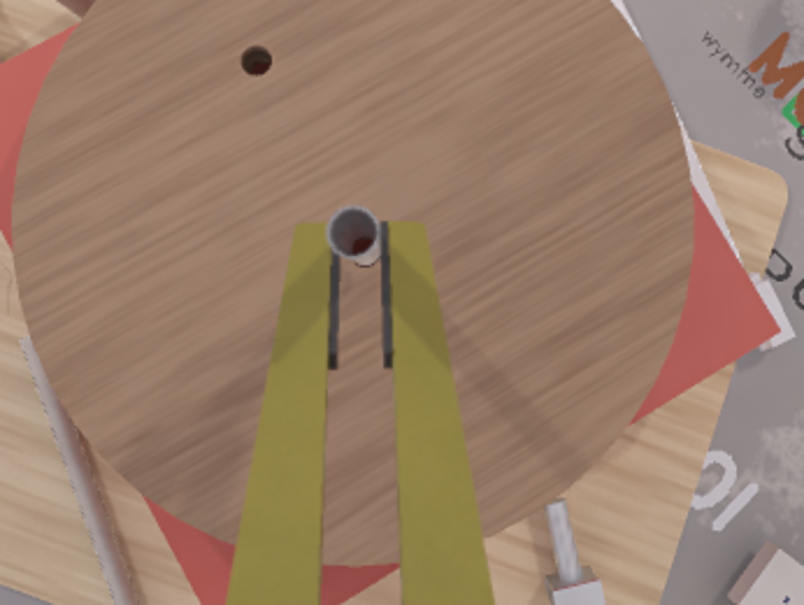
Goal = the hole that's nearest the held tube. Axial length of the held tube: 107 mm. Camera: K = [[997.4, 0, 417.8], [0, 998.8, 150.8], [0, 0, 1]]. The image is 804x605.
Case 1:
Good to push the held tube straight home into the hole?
Yes. It's lined up and straight, so guide it straight in.
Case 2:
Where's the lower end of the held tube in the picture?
[365, 249]
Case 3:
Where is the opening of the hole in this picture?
[364, 251]
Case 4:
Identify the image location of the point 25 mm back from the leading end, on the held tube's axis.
[363, 247]
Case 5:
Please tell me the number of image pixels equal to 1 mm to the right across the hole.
3.9
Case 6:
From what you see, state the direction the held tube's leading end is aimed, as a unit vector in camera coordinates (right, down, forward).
[-0.04, 0.12, 0.99]
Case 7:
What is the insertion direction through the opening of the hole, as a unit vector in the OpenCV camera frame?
[-0.05, 0.12, 0.99]
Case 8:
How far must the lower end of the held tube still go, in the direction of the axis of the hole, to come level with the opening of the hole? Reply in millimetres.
Can't tell exactly when looking along the axis: about 0 to 22 mm. A look from the side would help.
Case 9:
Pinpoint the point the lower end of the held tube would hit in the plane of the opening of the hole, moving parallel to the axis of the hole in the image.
[365, 251]
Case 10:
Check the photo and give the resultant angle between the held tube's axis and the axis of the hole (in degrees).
1
